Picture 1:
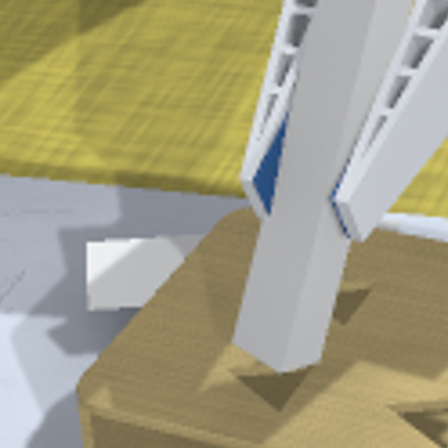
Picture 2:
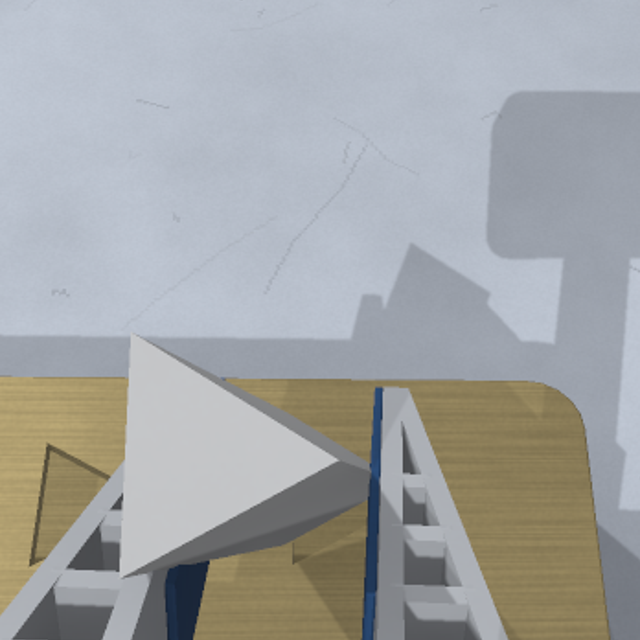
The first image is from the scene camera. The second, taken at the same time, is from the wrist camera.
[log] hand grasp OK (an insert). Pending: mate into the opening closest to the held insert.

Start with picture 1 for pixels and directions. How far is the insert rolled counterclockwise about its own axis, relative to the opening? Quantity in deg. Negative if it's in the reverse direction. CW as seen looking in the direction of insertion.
-3
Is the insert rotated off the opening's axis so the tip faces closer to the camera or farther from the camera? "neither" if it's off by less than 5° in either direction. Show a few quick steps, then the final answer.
If it were straight, the insert would be seen about 55° from end-on
It's seen about 76° from end-on
Its back end leans 76 - 55 = 21° farther from the camera, so its tip points closer to the camera
=> closer
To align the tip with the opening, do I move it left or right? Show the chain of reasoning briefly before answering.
Tip at (277, 359), opening at (274, 379)
Gap along the axis ≈ 6.5 mm
Pushed straight in, it lands at (278, 382)
Its miss has a component of 4.2 px right
Scale that way ≈ 4.4 px/mm
Offset = 4.2 / 4.4 = 1.0 mm
=> left
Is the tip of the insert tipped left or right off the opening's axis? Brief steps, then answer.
Tip at (277, 359)
50 mm back along its center line: (332, 145)
If it were straight, that would be at (264, 167)
The difference has a component of 69.9 px right
At about 4.64 px/mm, that's 69.9 / 4.64 = 15.1 mm
Its back end leans asin(15.1 / 50) = 18° that way, so its tip points left
=> left
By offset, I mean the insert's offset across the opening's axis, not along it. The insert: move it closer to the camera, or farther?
Farther
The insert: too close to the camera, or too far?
Too close
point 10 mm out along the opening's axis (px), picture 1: (272, 343)
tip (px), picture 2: (324, 480)
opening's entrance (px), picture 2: (333, 502)
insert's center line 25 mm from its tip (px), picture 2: (301, 475)
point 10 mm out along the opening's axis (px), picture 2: (333, 473)
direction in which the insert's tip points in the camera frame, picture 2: [0.01, 0.07, 1.00]
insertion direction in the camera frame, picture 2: [-0.10, 0.50, 0.86]
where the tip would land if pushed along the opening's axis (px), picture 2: (324, 498)
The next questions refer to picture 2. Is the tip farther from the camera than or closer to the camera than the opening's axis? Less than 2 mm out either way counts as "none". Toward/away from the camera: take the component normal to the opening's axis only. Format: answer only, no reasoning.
none
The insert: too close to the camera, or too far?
Too far
